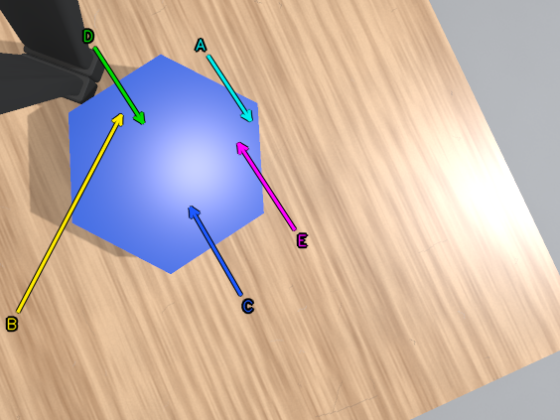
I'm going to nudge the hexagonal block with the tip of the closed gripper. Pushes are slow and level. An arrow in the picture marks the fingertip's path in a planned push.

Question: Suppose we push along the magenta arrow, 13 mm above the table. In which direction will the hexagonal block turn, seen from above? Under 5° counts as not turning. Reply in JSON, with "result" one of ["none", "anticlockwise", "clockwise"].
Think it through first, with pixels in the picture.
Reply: The push goes from [294, 229] to [238, 144].
In the picture, it goes mostly up.
The center of mass is at [168, 163].
The push's line passes right of the center of mass.
Pushing up, right of the center of mass, turns it counterclockwise.
Answer: {"result": "anticlockwise"}
